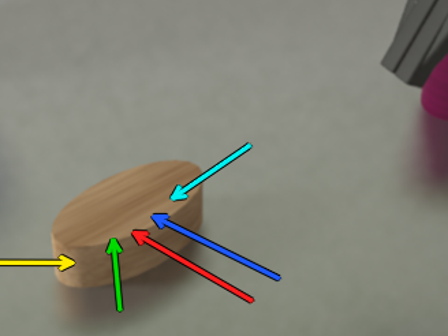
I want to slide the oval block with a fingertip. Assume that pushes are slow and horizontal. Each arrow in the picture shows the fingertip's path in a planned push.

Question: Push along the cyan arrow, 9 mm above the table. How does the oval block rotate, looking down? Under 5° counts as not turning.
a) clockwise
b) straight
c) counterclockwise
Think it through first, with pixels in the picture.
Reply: The push goes from (249, 145) to (173, 197).
In the picture, it goes mostly left.
The center of mass is at (129, 222). Projected to the push's height, it's at (129, 228).
The push's line passes through the center of mass.
Pushing left, through the center of mass, slides it with almost no turn.
Answer: b
